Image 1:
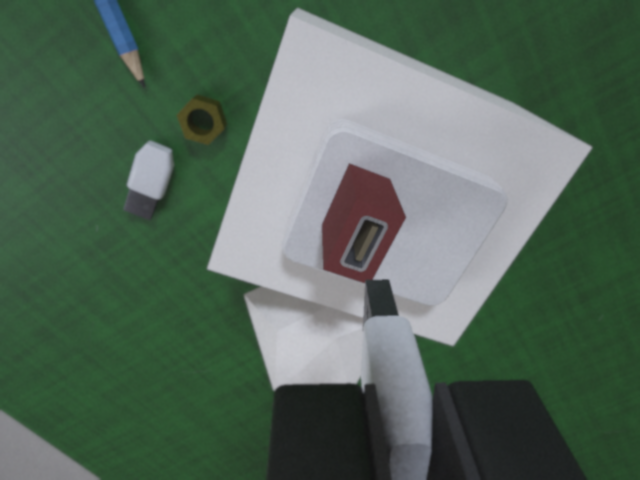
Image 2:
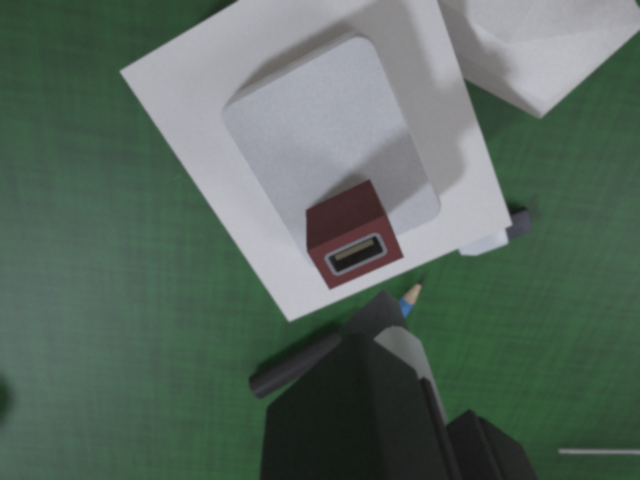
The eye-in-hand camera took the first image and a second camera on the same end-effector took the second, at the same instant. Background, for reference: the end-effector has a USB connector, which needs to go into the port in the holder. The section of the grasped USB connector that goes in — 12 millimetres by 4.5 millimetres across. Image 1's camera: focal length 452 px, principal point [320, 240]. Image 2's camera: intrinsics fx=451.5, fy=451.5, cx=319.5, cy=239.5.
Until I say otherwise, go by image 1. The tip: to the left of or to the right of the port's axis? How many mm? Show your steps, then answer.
Tip at [375, 305], port at [363, 244]
Gap along the axis ≈ 23.2 mm
Pushed straight in, it lands at [363, 244]
Its miss has a component of 0.2 px left
Scale that way ≈ 4.31 px/mm
Offset = 0.2 / 4.31 = 0.0 mm
So: 0.0 mm
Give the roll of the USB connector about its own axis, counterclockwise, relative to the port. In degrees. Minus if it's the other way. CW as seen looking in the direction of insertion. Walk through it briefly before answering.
Across its tip, its midline runs from [363, 305] to [387, 305]
Matched to the port, that would run from [364, 301] to [386, 308]
So it's rolled about 22° counterclockwise
So: 22
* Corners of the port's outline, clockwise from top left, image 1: [364, 218], [384, 225], [362, 269], [343, 262]
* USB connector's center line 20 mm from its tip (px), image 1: [391, 386]
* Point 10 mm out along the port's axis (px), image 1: [368, 267]
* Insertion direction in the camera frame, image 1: [-0.01, -0.48, 0.88]
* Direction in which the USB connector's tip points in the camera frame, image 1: [-0.01, -0.48, 0.88]
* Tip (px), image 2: [368, 314]
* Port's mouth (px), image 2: [355, 254]
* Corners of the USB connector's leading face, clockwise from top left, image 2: [338, 327], [382, 288], [399, 300], [355, 339]
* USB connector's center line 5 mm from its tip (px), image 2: [372, 331]
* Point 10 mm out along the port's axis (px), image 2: [360, 277]
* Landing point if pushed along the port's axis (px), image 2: [355, 254]
